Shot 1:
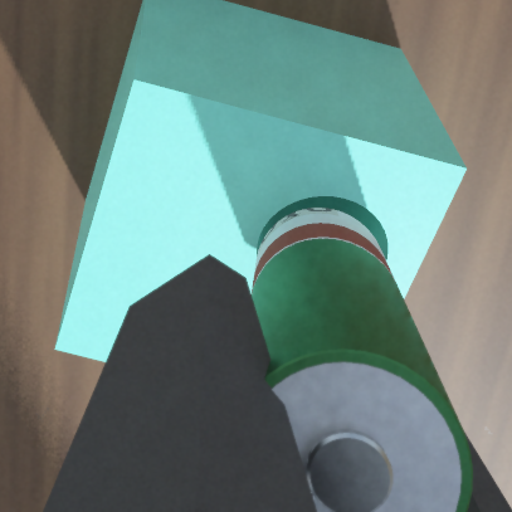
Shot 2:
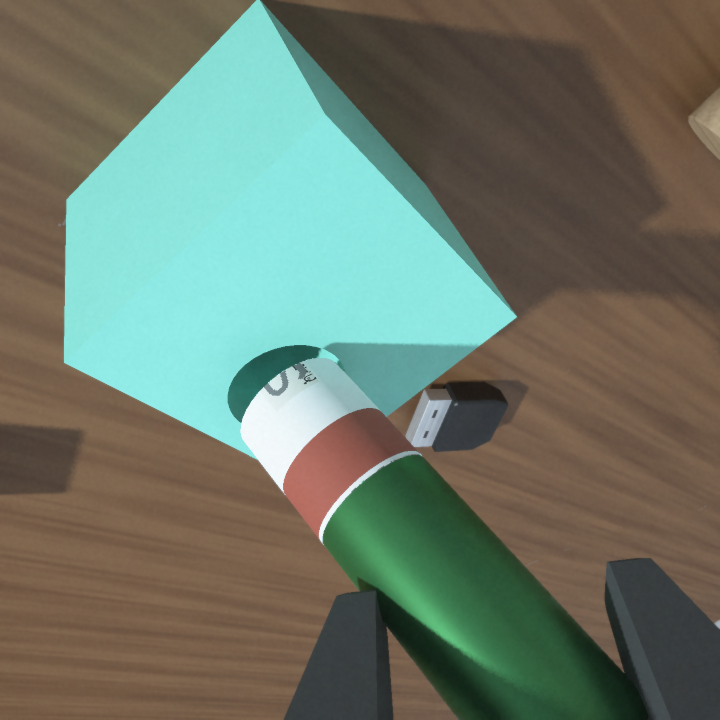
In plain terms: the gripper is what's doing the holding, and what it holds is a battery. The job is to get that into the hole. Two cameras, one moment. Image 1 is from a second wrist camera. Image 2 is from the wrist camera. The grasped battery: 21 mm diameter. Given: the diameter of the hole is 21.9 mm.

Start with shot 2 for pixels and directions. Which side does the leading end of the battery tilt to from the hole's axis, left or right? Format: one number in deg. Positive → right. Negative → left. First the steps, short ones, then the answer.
Leading end at x=291, y=402
50 mm back along its center line: x=489, y=636
If it were straight, that would be at x=374, y=681
The difference has a component of 129.0 px right
At about 7.43 px/mm, that's 129.0 / 7.43 = 17.4 mm
Its rear end leans asin(17.4 / 50) = 20° that way, so its leading end points left
Answer: -20

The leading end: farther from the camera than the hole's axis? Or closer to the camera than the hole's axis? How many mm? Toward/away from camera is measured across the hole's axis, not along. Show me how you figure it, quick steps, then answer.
Shot 2: leading end at x=291, y=402, hole at x=288, y=391
Shot 1: leading end at x=319, y=270, hole at x=322, y=251
Let g be the gap along the axis, d the offset away from shot 2's camera, and s the offset to the right in shot 2
s ≈ -0.1 mm
In shot 2 it looks 2.1 mm out along the axis: 0.72 g + 0.69 d = 2.1
In shot 1 it looks 2.9 mm out along the axis: 0.59 g - 0.39 d - 0.71 s = 2.9
Solving: g = 4.0 mm, d = -1.2 mm
Answer: 1.2 mm closer

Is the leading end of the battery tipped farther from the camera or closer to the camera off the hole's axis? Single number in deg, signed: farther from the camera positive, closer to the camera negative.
-11

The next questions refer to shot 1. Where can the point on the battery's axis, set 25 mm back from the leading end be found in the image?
x=326, y=316

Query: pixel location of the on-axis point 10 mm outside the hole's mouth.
x=330, y=289

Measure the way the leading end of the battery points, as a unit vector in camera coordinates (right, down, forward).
[0.17, -0.02, 0.99]

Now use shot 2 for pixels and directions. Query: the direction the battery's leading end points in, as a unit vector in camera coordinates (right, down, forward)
[-0.61, -0.64, 0.48]

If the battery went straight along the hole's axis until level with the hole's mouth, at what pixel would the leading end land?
x=286, y=386

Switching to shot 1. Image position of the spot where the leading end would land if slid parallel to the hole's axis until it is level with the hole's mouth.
x=316, y=256

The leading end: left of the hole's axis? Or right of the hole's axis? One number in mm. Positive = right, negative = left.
-1.0
